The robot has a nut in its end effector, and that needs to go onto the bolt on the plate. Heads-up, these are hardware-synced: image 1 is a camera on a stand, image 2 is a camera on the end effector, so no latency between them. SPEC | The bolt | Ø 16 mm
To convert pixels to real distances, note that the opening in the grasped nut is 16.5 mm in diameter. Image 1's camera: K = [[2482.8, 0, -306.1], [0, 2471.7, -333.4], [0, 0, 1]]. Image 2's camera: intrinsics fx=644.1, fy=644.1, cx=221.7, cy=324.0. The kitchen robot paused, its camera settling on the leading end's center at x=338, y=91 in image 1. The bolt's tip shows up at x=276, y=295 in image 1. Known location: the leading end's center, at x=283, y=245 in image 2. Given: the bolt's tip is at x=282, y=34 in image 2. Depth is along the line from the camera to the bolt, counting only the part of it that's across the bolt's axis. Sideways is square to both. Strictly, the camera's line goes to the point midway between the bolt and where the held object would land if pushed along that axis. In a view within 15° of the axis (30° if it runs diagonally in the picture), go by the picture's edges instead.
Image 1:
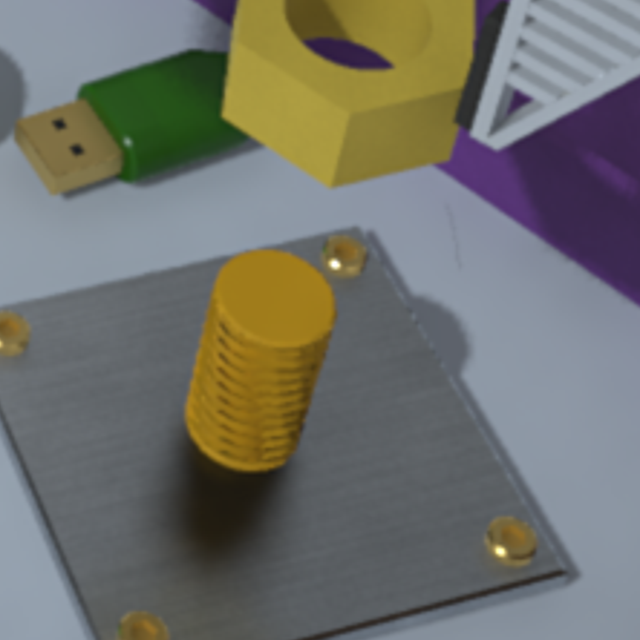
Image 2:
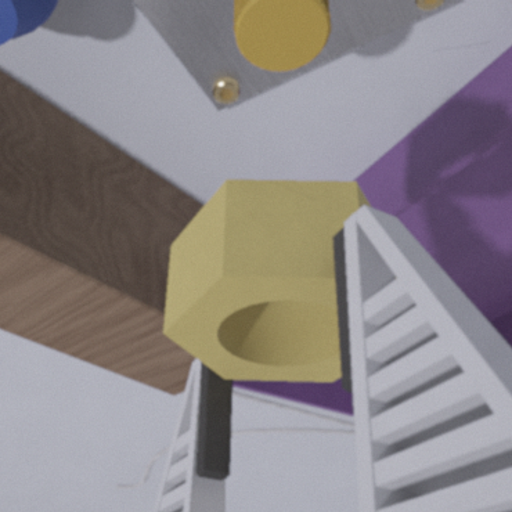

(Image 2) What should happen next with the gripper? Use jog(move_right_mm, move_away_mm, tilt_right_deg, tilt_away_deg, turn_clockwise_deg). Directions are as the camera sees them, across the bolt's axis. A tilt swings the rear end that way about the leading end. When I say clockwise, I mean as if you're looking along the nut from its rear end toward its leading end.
jog(1.7, -0.4, 2, 1, 0)
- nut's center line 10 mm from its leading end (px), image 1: x=352, y=35
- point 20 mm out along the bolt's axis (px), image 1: x=302, y=196
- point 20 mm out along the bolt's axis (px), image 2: x=288, y=123
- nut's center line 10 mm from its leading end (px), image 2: x=284, y=310
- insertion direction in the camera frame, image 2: [0.00, -0.88, 0.48]
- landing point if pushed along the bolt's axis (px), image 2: x=272, y=37
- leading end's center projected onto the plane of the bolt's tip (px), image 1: x=279, y=306
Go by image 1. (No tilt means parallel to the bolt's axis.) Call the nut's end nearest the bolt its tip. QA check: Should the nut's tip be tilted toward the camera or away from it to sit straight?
The tip should be tilted 2° toward the camera.
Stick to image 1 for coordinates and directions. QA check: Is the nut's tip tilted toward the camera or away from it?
The tip is tilted 2° away from the camera.
